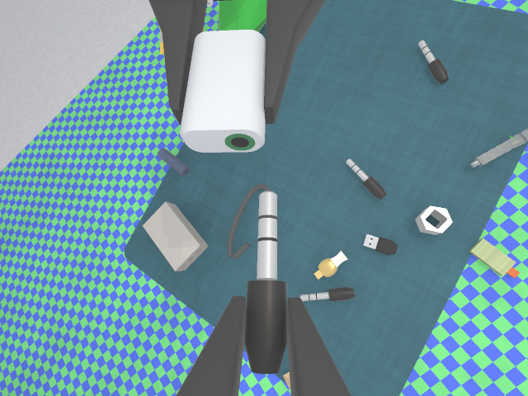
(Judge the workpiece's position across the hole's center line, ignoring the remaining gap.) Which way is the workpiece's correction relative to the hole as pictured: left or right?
Left
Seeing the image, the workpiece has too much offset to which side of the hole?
The right
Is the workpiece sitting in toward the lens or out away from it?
in
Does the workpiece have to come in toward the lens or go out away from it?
out
